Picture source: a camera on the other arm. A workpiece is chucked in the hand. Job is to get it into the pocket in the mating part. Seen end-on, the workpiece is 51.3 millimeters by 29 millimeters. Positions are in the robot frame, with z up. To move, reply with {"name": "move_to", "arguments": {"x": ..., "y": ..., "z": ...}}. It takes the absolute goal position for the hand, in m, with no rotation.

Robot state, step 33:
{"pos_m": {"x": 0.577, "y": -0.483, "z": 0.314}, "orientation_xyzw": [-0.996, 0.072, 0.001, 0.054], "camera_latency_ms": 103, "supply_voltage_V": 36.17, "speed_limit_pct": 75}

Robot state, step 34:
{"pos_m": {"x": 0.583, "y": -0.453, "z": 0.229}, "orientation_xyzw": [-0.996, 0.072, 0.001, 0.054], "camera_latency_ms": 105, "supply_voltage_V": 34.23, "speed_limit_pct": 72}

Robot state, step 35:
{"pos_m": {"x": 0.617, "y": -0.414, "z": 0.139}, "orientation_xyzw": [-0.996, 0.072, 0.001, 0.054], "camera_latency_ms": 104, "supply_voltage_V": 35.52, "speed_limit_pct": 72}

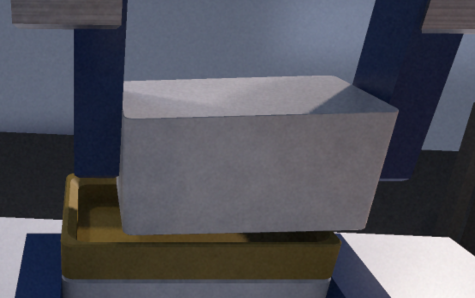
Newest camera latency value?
104 ms
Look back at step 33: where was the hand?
{"x": 0.577, "y": -0.483, "z": 0.314}
